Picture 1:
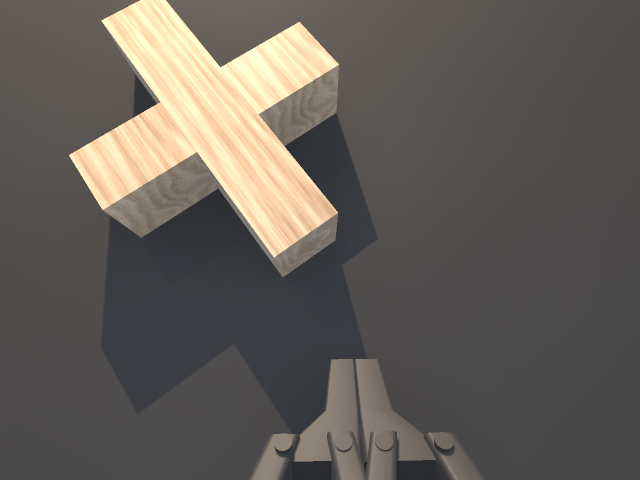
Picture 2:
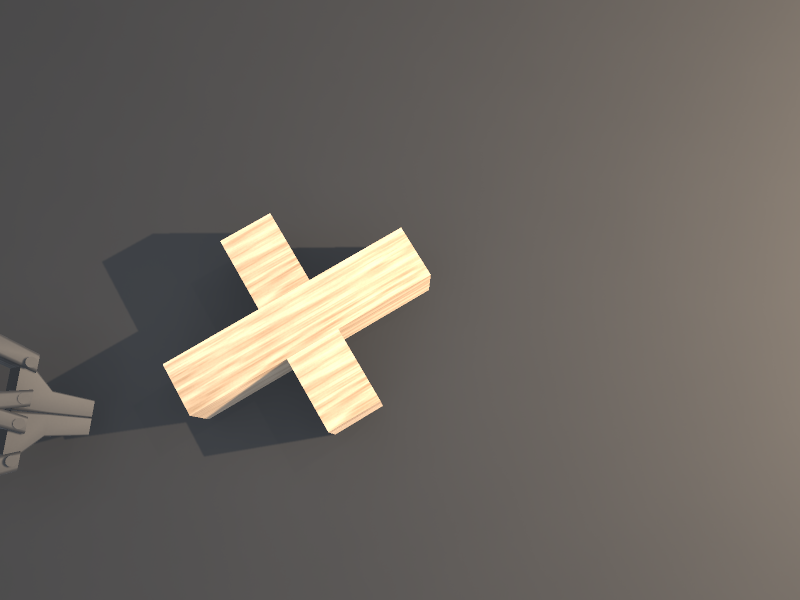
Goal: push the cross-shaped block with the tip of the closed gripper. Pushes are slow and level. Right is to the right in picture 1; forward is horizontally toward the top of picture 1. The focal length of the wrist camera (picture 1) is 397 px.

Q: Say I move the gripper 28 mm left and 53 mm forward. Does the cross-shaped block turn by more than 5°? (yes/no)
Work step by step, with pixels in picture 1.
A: The push goes from (353, 382) to (273, 231).
In picture 1, it goes mostly up.
The center of mass is at (219, 131). Projected to the push's height, it's at (221, 137).
The push's line passes through the center of mass.
Pushing up, through the center of mass, slides it with almost no turn.
Answer: no

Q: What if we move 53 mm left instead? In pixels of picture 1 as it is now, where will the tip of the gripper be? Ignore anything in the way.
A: (191, 382)

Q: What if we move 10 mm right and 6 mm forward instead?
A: (382, 364)

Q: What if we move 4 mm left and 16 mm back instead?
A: (342, 437)
